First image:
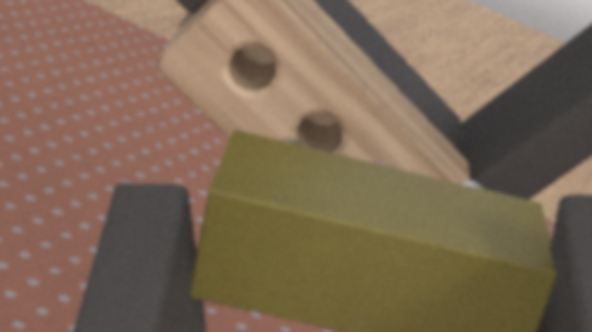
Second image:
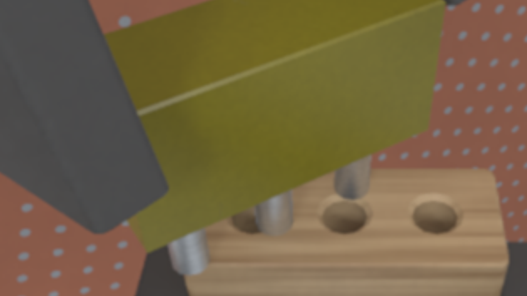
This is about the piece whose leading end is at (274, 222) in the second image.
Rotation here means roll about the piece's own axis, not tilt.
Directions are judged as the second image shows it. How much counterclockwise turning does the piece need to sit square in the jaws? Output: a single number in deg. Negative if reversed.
13
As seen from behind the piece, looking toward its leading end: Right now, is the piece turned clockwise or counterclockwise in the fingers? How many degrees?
Clockwise, 13 degrees
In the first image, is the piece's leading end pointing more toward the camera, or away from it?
Away
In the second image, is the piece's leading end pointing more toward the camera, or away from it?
Away
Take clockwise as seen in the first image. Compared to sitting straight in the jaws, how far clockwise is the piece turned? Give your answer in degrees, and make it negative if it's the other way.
13
